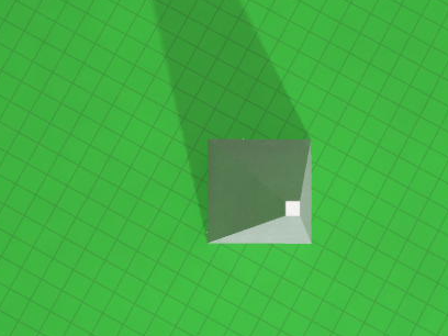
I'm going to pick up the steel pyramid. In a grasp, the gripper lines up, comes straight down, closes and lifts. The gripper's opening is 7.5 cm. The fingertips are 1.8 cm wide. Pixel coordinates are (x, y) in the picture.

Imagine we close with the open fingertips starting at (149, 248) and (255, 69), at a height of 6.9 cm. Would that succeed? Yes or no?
No
